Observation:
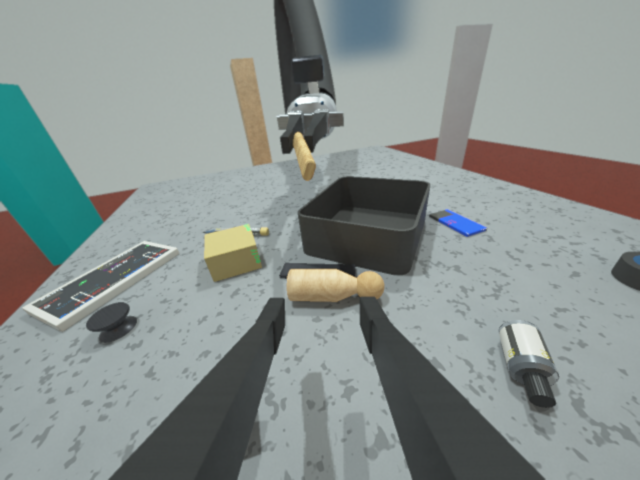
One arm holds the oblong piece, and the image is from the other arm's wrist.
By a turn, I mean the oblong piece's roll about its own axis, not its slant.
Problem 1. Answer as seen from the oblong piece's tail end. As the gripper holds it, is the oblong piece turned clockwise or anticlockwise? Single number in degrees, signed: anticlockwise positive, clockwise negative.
22
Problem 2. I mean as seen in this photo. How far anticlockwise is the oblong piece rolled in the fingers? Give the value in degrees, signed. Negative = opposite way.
-22
